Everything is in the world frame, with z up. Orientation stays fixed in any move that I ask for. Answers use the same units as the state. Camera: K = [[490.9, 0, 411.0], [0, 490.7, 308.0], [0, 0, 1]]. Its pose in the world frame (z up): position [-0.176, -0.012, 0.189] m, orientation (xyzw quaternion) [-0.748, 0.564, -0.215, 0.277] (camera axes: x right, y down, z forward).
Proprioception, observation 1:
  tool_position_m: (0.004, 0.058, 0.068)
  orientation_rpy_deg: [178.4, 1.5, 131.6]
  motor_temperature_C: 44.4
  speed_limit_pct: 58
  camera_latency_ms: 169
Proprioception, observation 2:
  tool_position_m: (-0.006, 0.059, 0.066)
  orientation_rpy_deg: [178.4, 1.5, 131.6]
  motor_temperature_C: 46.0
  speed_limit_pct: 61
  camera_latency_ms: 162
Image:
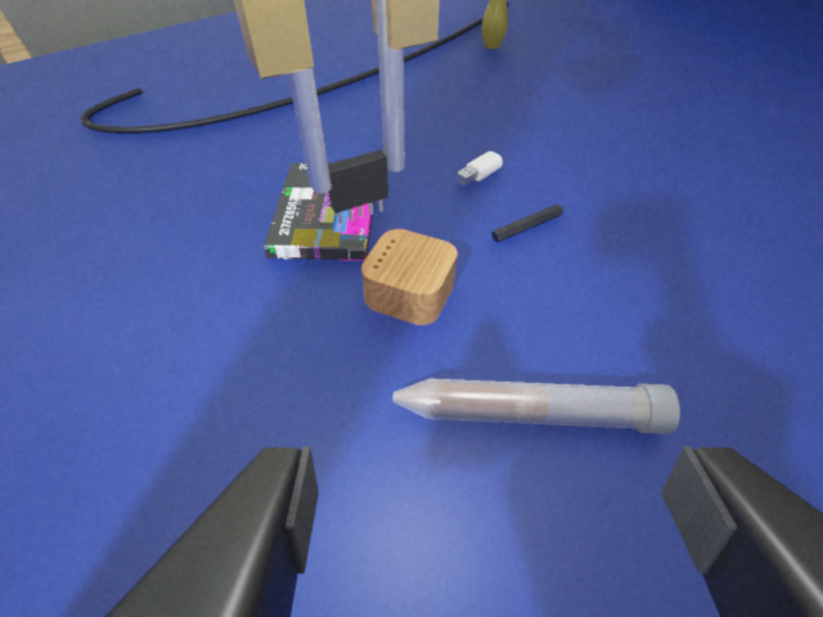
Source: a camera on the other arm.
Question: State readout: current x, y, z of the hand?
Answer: (-0.006, 0.059, 0.066)

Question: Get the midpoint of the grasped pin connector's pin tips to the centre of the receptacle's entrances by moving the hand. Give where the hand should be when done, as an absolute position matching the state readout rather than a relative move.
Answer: (-0.007, 0.048, 0.046)
